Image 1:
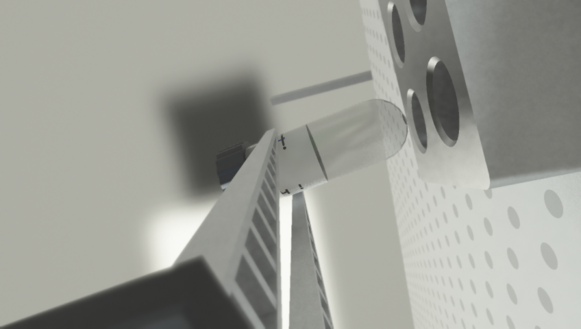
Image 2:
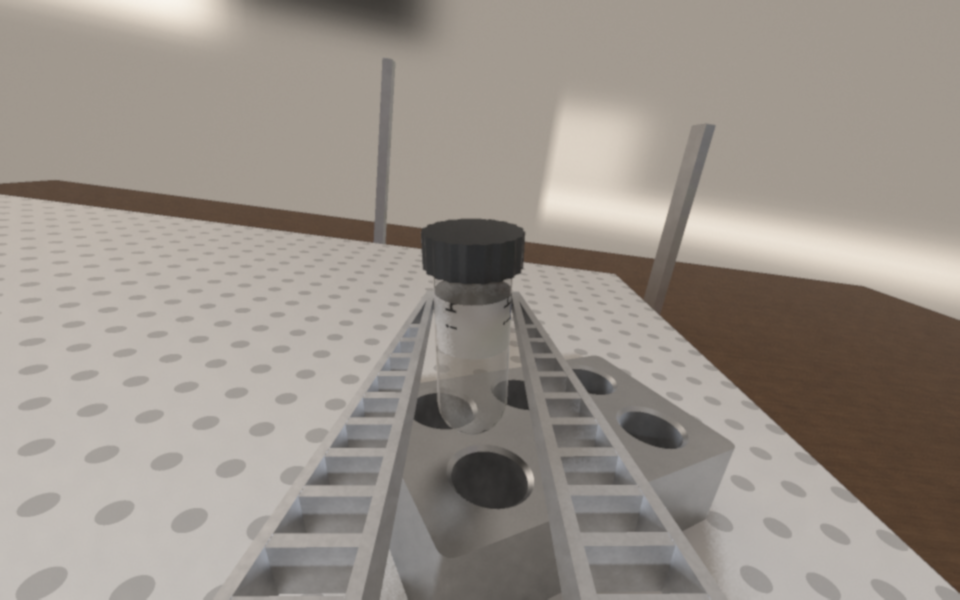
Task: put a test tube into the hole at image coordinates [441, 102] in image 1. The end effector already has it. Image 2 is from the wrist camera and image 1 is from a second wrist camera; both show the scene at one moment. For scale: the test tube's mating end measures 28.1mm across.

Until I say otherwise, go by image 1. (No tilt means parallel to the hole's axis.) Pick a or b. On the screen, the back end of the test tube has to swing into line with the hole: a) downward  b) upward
b

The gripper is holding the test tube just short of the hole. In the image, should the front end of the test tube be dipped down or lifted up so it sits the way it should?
down

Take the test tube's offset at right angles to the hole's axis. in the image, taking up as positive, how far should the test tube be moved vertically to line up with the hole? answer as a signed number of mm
+3.1 mm

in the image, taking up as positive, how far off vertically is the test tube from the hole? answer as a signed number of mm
-3.1 mm

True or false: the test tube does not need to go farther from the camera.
True

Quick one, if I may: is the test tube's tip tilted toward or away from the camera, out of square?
Away
